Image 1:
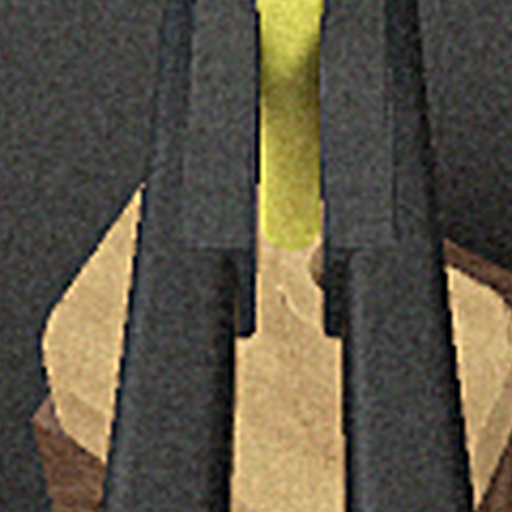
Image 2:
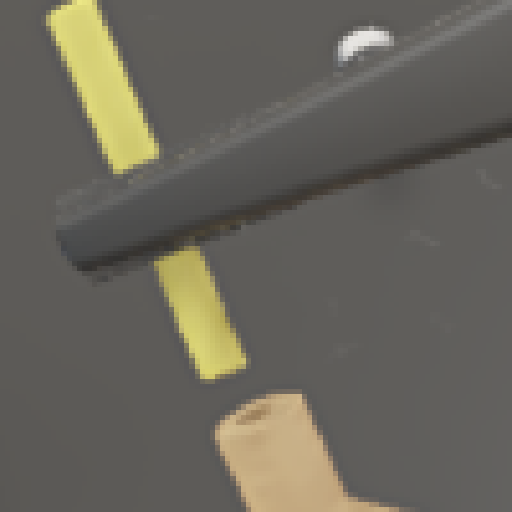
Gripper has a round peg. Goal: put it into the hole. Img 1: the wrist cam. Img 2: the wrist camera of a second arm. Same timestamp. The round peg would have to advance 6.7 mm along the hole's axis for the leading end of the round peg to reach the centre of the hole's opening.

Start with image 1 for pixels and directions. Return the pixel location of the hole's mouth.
x=340, y=265
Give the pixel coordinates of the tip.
x=290, y=226
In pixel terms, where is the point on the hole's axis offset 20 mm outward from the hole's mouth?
x=318, y=94
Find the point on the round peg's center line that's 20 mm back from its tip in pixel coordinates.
x=290, y=39
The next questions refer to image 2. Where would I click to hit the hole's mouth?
x=257, y=413
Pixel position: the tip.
x=224, y=371
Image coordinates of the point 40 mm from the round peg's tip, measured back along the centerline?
x=73, y=14
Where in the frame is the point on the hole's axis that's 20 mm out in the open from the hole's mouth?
x=182, y=250
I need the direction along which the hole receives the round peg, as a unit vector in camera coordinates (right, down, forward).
[0.40, 0.86, 0.31]
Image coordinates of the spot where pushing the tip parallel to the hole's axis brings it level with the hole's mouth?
x=250, y=426
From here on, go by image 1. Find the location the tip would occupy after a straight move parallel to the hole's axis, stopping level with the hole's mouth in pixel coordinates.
x=298, y=281
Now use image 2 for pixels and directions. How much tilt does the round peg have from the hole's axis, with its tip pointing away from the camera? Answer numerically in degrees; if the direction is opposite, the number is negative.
-6
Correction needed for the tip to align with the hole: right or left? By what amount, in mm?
Right, 1 mm
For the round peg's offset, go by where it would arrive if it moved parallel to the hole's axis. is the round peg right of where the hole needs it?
no
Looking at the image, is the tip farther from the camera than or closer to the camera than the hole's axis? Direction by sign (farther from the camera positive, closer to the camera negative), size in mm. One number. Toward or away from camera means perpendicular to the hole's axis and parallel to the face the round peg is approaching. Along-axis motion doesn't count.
-4
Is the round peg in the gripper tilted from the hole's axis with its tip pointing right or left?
Left
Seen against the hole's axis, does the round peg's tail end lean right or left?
Right
